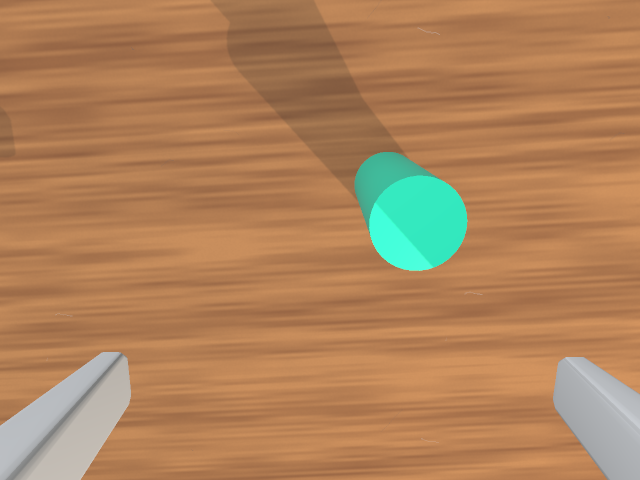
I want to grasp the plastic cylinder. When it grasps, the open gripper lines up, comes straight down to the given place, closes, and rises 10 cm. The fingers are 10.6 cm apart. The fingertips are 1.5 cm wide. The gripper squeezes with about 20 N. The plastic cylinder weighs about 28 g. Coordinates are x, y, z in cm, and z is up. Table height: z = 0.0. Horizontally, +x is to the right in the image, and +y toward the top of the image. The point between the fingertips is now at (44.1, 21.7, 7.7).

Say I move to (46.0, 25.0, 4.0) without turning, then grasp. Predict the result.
It's held firmly, and lifts cleanly.

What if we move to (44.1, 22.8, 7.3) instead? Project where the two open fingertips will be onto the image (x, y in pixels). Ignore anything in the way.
(130, 329) and (554, 334)

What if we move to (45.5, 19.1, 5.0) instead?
(214, 407) and (552, 411)

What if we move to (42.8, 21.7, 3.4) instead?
(138, 308) and (456, 311)

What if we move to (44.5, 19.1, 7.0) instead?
(161, 447) and (547, 452)

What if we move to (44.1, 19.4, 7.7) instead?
(138, 454) and (544, 459)
